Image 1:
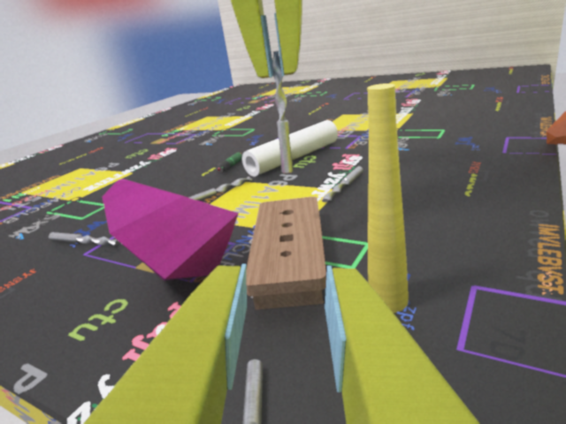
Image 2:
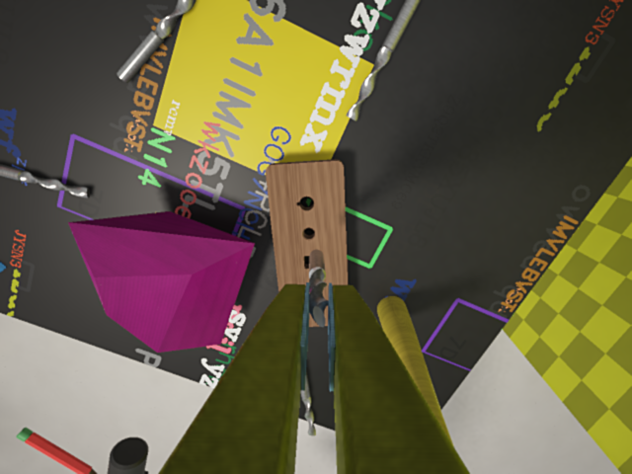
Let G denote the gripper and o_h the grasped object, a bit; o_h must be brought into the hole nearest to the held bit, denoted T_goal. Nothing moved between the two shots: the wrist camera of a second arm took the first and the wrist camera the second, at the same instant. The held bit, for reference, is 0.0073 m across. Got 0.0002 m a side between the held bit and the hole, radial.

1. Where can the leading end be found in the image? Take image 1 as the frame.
[287, 172]

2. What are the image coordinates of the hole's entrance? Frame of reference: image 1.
[287, 224]

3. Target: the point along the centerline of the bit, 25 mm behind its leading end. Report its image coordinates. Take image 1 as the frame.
[283, 134]

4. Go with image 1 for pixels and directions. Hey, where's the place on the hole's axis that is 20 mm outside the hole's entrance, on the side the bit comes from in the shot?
[283, 198]

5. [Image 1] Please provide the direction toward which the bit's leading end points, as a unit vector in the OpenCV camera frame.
[0.10, 0.95, 0.29]

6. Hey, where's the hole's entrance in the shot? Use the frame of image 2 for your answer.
[309, 233]

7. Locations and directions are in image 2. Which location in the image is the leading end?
[316, 255]

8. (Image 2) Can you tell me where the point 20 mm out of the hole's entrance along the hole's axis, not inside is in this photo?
[307, 245]

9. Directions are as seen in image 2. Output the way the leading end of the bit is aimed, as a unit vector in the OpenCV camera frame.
[-0.01, -0.20, 0.98]

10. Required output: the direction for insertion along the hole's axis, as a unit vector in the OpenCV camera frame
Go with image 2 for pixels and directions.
[0.02, -0.34, 0.94]

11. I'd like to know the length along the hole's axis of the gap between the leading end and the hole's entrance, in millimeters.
38

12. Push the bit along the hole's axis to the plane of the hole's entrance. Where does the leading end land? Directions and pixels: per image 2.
[317, 232]

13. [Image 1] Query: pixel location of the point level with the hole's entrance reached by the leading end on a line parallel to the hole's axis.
[294, 223]

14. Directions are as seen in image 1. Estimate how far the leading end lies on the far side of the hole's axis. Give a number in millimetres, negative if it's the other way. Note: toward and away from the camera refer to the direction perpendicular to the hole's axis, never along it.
0

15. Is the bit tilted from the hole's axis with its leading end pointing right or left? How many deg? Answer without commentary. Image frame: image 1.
3° left

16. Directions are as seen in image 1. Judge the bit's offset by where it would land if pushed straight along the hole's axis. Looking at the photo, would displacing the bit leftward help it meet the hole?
Yes

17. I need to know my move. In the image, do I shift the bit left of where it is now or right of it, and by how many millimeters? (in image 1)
Left of it, 5 mm

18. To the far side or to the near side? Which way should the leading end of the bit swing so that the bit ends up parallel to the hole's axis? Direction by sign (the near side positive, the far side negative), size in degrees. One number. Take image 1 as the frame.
-8

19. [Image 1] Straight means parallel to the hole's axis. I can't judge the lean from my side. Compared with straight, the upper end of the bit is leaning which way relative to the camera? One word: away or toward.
away
